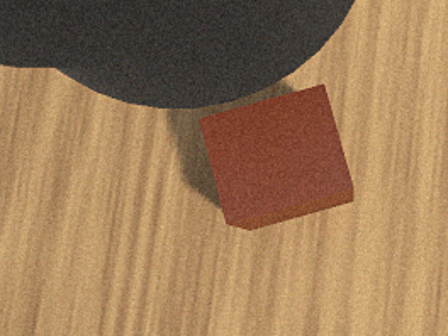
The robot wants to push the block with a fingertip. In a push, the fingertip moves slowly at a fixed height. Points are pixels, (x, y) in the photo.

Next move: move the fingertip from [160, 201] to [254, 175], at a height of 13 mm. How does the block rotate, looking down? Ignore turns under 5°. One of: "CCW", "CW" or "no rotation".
no rotation
